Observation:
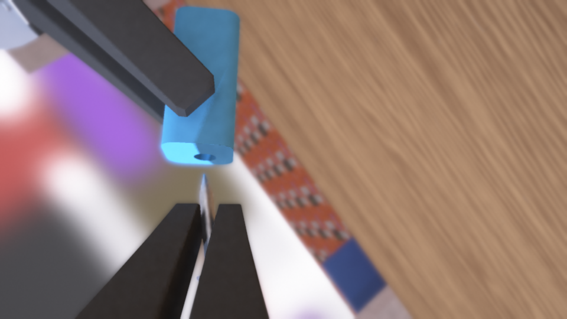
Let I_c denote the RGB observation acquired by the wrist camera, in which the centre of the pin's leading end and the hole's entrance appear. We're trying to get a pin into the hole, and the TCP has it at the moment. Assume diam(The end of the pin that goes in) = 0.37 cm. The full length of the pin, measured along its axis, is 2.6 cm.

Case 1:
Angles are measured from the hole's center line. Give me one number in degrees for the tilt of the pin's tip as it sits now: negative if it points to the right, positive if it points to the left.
+9°

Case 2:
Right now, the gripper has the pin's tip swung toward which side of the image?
Left

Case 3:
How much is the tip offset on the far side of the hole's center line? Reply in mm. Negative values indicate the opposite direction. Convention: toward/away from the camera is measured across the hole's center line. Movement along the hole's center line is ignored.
-1.0
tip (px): [204, 173]
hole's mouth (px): [205, 157]
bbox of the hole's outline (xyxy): [193, 153, 216, 160]
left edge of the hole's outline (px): [193, 156]
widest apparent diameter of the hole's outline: 23 px
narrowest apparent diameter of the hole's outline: 7 px
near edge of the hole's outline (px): [205, 153]
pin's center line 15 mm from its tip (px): [209, 231]
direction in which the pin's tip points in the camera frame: [-0.15, -0.94, 0.31]
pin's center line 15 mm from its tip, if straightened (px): [200, 231]
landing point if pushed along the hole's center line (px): [205, 156]
